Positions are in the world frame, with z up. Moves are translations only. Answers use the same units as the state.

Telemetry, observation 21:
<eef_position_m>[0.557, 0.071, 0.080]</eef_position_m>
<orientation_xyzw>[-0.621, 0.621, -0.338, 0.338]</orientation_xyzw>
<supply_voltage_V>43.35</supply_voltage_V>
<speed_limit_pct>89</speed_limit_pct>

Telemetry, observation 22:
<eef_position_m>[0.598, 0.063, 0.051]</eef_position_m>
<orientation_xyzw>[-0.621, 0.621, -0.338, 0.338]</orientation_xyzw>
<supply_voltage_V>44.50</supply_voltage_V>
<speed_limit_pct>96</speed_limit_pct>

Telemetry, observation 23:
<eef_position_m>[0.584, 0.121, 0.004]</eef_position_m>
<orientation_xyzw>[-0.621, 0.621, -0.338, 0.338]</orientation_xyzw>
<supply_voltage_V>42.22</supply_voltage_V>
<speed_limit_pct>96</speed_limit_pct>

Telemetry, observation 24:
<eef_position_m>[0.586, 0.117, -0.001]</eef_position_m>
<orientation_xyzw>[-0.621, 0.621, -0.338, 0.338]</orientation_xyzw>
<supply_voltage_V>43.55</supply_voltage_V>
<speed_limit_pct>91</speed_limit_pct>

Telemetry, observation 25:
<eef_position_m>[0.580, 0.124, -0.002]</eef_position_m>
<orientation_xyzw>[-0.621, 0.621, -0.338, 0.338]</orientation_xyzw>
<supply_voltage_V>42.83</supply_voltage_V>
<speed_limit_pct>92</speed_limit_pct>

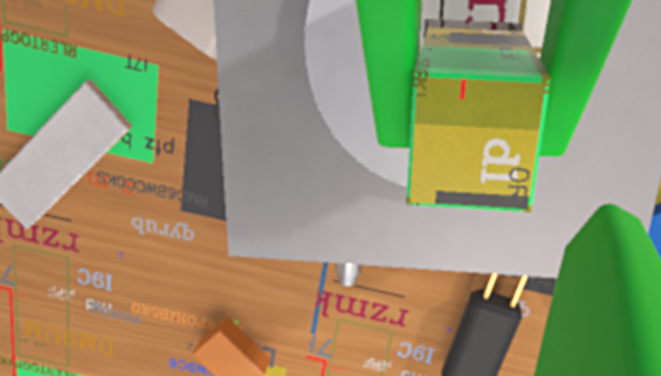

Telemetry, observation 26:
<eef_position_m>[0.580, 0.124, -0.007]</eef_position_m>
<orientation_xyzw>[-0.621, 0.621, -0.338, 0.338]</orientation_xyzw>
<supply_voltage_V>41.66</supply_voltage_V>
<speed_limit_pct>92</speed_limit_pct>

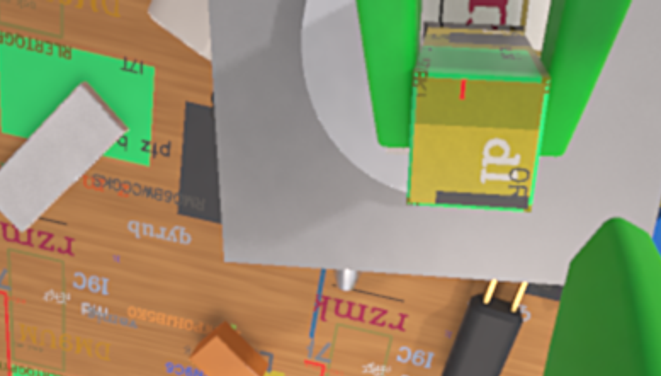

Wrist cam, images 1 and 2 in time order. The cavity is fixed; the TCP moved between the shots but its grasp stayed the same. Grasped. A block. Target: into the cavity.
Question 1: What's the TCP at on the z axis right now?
-0.007
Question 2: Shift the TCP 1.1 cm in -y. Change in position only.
[0.000, -0.011, 0.000]
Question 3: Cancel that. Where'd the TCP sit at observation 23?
[0.584, 0.121, 0.004]
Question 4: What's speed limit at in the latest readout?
92%
